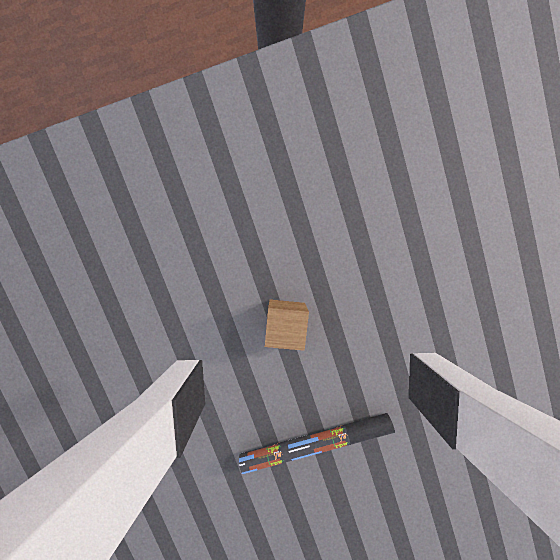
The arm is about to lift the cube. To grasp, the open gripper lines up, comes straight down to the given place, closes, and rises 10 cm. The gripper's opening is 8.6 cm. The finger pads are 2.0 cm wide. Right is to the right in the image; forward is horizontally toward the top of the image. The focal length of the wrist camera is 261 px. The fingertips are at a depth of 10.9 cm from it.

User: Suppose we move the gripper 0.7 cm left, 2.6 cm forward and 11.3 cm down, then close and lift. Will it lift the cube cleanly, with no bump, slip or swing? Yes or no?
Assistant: No

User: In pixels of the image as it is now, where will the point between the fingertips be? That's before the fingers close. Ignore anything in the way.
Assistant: (283, 281)

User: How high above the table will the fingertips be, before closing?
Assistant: 0.7 cm
